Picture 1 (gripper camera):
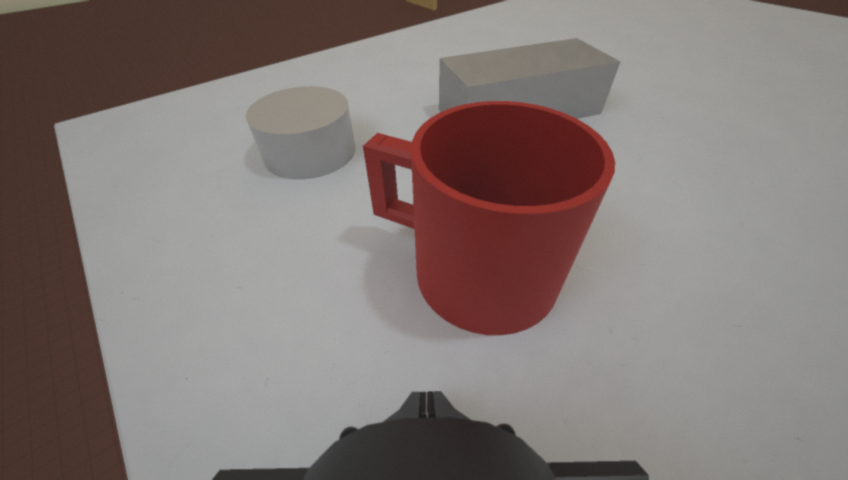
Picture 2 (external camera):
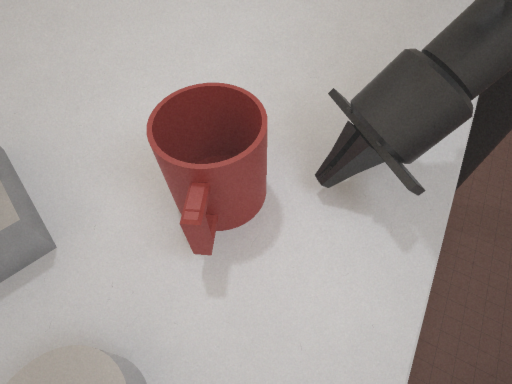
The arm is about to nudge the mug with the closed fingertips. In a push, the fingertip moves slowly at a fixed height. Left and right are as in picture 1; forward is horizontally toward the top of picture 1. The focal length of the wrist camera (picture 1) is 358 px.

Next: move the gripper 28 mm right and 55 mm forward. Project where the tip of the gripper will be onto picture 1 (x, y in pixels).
(485, 284)

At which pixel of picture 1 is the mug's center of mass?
(482, 225)

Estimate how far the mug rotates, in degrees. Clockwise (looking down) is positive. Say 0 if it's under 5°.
-12

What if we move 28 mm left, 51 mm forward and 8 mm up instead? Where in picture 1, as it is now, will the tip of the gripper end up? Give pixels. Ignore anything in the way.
(364, 280)

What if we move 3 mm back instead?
(426, 415)
